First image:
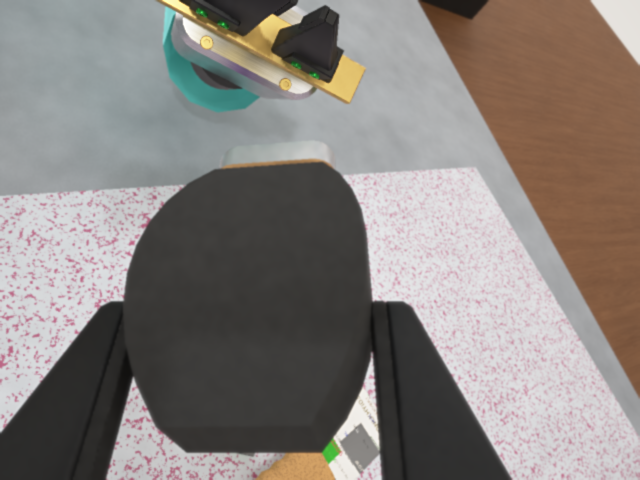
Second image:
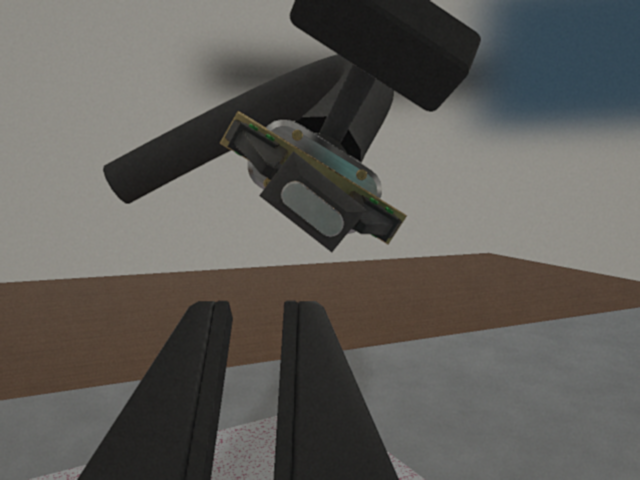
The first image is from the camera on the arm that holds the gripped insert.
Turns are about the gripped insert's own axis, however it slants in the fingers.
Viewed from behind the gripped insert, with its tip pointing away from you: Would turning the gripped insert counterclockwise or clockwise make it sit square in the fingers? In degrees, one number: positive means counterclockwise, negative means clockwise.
-7.1
